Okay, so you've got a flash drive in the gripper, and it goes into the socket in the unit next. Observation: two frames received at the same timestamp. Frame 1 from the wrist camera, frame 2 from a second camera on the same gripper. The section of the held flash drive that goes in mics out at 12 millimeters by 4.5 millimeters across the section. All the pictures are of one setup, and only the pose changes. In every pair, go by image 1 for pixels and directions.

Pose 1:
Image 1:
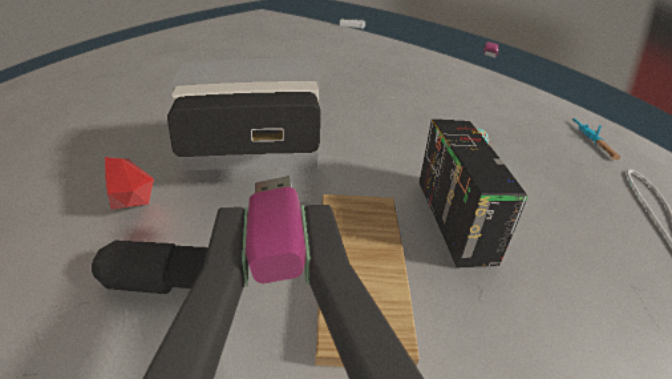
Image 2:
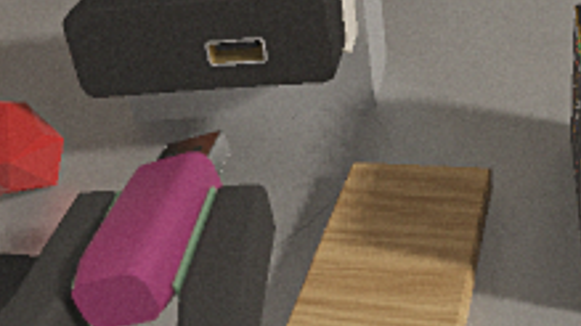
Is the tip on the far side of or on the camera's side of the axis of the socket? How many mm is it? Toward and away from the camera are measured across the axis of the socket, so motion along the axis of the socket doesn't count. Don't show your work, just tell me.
0.3 mm to the camera's side
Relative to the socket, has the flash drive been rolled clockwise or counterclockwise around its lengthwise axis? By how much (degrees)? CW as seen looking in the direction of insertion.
12° counterclockwise
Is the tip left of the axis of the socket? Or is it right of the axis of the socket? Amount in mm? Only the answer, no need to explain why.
2.2 mm right
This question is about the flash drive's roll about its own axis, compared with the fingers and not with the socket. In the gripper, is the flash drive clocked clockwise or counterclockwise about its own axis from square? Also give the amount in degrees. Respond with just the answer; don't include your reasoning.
12° counterclockwise
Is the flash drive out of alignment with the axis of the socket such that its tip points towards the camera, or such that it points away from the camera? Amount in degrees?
5° away
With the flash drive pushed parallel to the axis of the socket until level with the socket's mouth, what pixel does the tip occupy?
(272, 134)

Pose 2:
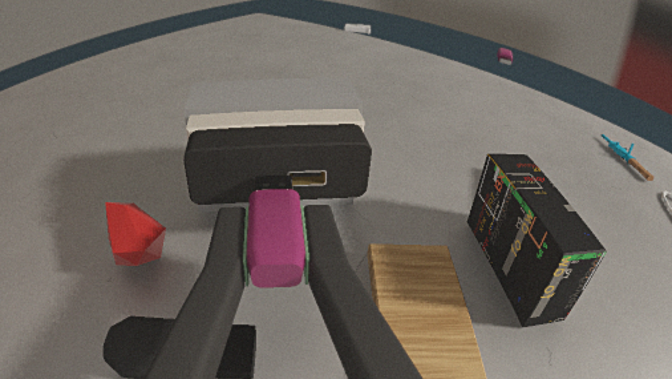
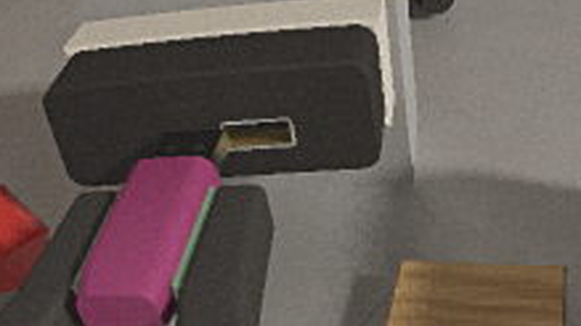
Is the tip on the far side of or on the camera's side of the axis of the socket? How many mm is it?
1.7 mm to the camera's side
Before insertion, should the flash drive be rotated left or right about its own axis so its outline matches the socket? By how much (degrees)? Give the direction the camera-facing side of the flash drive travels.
0°
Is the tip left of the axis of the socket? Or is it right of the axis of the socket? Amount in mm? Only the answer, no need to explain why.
11.3 mm left
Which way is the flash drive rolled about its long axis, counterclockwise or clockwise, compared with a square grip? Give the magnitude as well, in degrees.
0°
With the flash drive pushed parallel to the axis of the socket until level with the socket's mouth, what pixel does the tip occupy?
(273, 179)

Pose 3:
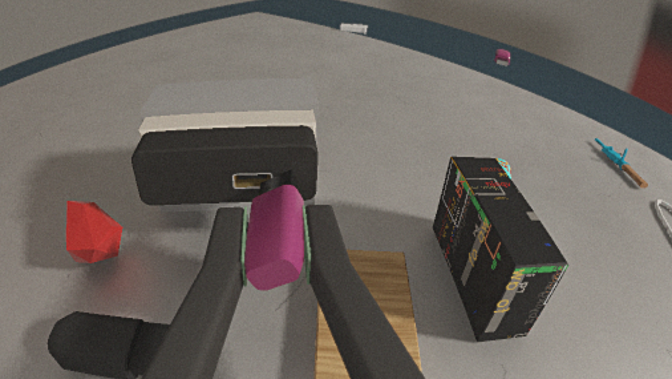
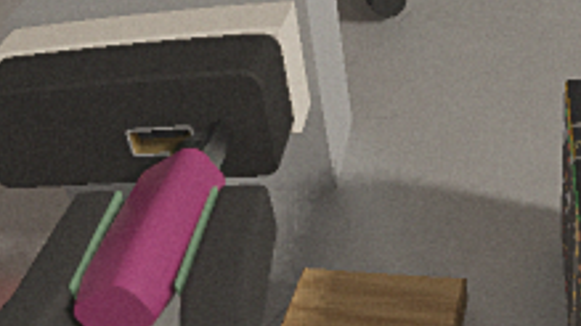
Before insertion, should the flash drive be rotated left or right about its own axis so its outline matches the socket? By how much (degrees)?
28° right
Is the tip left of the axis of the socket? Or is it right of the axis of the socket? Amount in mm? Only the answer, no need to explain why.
8.8 mm right
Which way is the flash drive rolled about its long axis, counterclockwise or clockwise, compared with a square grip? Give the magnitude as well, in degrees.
28° counterclockwise
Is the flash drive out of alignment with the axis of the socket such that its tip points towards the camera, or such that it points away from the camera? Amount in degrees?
0°
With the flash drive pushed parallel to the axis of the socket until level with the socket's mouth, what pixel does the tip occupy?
(278, 180)

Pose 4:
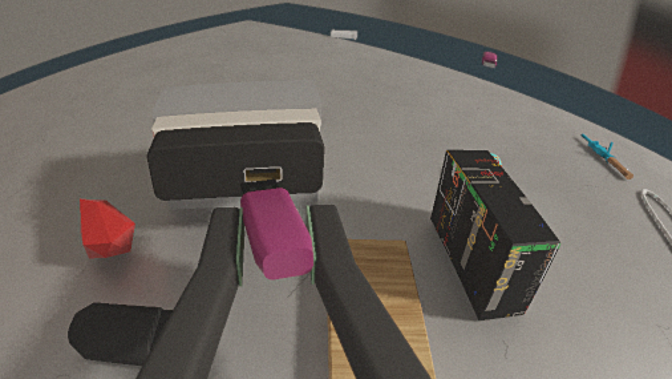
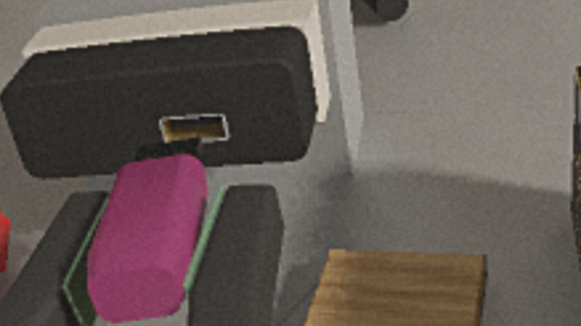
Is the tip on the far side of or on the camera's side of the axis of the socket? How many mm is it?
0.8 mm to the camera's side
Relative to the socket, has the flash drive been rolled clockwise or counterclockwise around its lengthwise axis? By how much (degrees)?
0°
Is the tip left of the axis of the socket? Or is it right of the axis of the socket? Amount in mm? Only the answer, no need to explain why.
1.8 mm left
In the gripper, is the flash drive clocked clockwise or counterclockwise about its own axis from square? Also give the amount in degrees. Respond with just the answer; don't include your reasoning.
1° counterclockwise
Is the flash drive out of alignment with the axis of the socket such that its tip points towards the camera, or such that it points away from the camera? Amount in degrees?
6° away
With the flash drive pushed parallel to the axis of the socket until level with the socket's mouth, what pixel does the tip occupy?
(257, 173)

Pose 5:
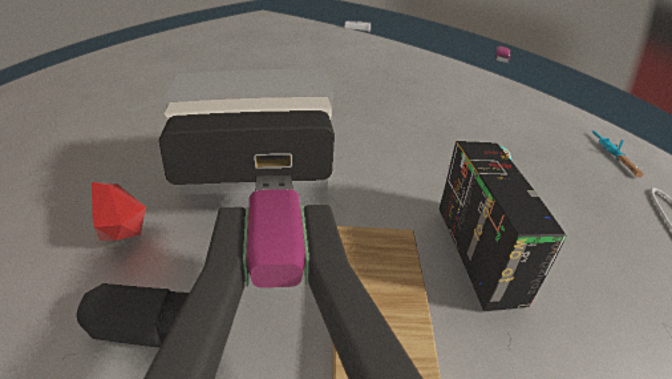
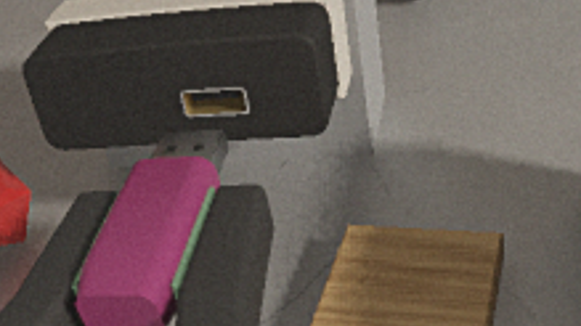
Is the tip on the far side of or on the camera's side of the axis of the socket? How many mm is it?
0.0 mm
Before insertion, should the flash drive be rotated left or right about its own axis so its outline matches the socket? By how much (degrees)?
0°
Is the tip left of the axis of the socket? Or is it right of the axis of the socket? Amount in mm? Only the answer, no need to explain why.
0.0 mm
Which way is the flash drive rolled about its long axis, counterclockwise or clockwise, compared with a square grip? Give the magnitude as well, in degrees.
0°
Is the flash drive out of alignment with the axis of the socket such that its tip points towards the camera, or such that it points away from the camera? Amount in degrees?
0°
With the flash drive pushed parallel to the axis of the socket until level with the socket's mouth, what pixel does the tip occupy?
(273, 160)

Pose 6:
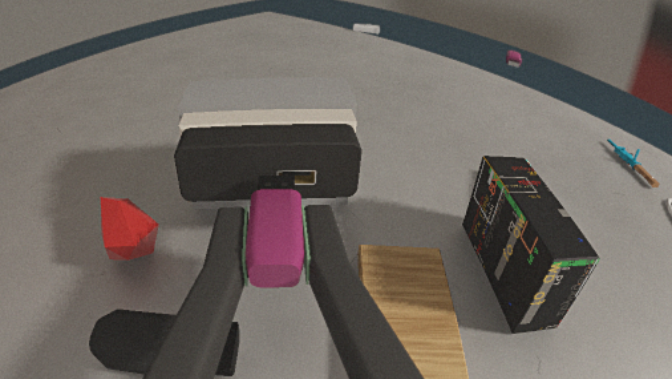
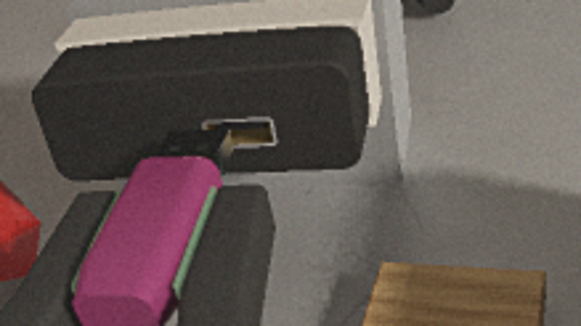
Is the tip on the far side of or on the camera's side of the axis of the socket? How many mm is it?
0.7 mm to the camera's side
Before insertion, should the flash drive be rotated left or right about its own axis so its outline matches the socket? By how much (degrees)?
0°
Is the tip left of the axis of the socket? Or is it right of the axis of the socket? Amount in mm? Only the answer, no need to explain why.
6.8 mm left
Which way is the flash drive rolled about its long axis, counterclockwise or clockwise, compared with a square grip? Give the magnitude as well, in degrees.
0°
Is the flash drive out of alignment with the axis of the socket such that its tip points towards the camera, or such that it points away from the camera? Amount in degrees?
0°
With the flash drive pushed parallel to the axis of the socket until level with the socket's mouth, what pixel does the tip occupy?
(276, 177)
